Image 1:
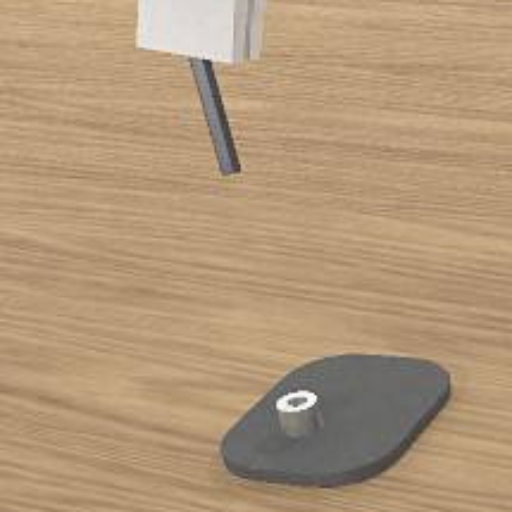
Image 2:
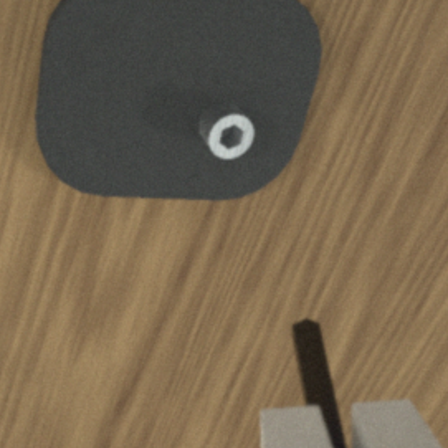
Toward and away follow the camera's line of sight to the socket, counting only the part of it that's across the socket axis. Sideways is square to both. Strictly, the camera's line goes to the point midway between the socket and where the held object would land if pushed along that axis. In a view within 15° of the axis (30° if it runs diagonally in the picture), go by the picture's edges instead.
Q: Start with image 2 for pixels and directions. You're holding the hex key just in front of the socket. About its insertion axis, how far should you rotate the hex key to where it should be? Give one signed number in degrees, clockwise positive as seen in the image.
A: +16°
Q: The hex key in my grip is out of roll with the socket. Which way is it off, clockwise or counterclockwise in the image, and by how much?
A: Counterclockwise, by 16°.
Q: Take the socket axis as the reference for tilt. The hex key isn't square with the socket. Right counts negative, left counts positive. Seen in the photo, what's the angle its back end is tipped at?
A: 16°
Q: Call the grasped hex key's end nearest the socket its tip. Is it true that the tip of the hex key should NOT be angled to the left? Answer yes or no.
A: no
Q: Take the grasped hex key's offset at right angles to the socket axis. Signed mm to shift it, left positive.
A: -7.2 mm
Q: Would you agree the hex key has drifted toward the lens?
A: No
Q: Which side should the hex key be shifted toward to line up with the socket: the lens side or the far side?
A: the lens side
